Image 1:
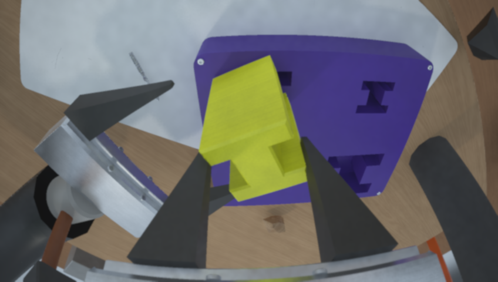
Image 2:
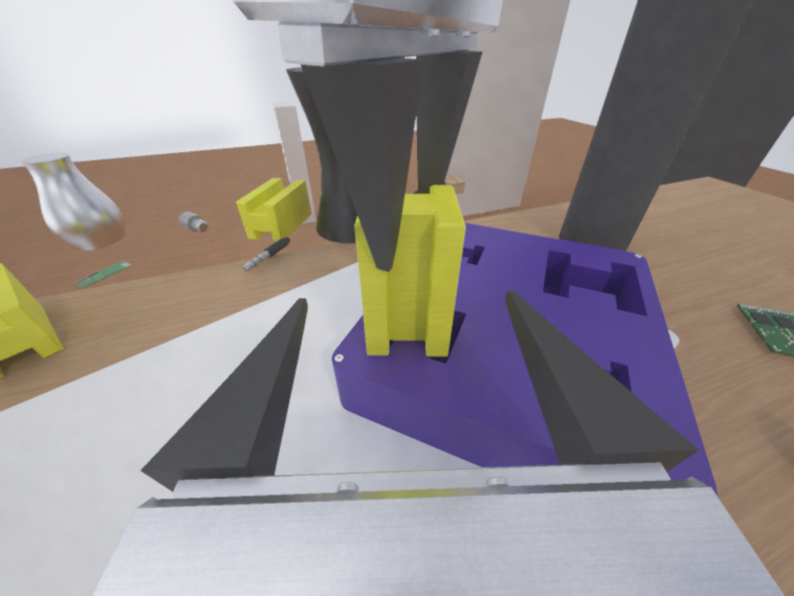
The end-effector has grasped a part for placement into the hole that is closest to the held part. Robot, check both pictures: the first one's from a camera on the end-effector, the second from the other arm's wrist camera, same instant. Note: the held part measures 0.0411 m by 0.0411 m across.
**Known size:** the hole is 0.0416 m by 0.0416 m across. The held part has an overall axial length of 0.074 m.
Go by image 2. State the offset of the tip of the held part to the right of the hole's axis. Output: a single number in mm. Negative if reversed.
-8.2
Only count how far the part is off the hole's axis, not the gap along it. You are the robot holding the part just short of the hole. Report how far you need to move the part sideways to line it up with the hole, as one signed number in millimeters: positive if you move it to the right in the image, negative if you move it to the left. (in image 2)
+8.2 mm
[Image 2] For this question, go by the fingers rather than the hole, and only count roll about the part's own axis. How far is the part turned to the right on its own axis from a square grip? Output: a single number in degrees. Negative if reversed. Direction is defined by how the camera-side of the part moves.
22
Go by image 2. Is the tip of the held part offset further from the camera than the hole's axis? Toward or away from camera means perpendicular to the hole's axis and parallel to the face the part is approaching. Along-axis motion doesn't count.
No
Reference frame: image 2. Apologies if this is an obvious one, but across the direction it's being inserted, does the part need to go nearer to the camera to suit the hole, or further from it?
further
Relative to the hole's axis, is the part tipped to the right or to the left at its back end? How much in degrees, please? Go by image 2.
0 deg
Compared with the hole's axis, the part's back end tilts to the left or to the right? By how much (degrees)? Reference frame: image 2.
0 deg
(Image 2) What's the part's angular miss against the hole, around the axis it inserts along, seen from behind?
22 degrees counterclockwise
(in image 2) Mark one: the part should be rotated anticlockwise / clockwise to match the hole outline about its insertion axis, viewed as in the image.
clockwise
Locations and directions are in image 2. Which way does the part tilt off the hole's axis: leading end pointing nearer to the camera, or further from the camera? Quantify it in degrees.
0 deg
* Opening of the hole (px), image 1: (261, 98)
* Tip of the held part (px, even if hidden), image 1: (253, 90)
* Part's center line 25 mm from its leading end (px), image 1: (254, 110)
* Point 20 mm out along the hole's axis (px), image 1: (263, 113)
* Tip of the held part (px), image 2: (407, 329)
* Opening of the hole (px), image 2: (421, 326)
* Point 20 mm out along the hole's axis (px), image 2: (423, 299)
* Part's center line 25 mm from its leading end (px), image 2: (407, 294)
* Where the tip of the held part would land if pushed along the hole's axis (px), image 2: (407, 329)
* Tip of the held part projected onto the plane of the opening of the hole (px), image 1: (252, 90)
